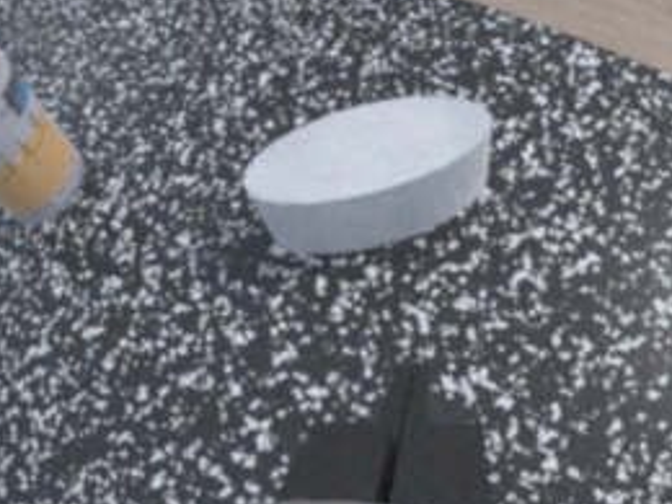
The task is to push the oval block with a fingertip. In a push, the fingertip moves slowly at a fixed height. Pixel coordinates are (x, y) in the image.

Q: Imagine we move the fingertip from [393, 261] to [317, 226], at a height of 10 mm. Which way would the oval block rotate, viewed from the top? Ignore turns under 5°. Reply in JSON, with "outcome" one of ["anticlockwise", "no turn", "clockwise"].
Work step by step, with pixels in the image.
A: In the image, it goes mostly left.
The center of mass is at [373, 176]. Projected to the push's height, it's at [376, 191].
The push's line passes below the center of mass.
Pushing left, below the center of mass, turns it clockwise.
Answer: {"outcome": "clockwise"}
